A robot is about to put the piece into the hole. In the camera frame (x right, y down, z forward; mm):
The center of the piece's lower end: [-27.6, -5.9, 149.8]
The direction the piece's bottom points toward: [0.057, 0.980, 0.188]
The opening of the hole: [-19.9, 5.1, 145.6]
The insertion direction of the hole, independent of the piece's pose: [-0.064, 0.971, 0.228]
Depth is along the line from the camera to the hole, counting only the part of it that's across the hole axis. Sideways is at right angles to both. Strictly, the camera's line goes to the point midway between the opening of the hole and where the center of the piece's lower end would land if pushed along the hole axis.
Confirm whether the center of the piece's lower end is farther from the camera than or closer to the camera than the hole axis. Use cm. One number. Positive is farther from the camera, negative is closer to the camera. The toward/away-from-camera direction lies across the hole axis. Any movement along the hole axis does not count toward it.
0.77
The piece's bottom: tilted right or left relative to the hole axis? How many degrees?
7° right
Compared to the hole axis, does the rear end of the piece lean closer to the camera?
No
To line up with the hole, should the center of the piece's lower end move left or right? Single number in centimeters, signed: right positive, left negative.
0.73
